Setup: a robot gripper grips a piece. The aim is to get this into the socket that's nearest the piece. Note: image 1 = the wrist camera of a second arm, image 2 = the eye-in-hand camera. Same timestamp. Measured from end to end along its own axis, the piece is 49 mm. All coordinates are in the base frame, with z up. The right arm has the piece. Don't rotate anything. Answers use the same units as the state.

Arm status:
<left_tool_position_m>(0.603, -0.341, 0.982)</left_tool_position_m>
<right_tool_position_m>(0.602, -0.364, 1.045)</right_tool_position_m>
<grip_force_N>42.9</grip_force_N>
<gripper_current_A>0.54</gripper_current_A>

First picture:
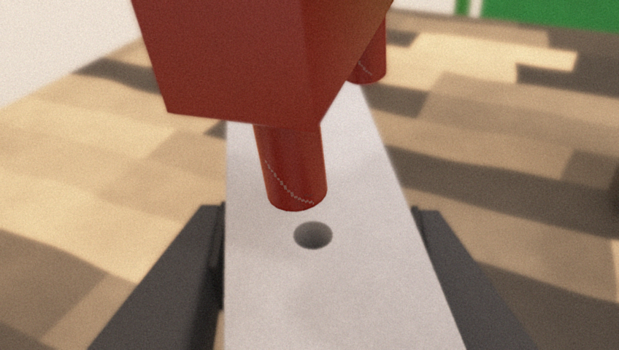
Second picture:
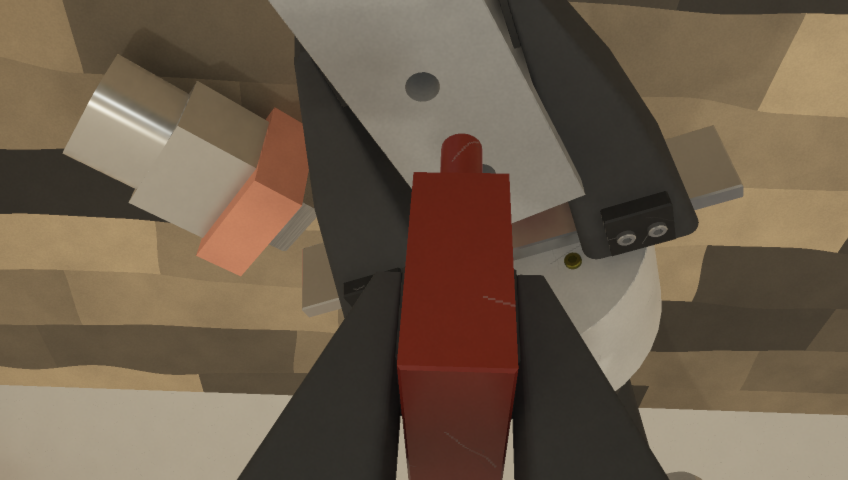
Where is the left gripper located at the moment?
(0.603, -0.341, 0.982)
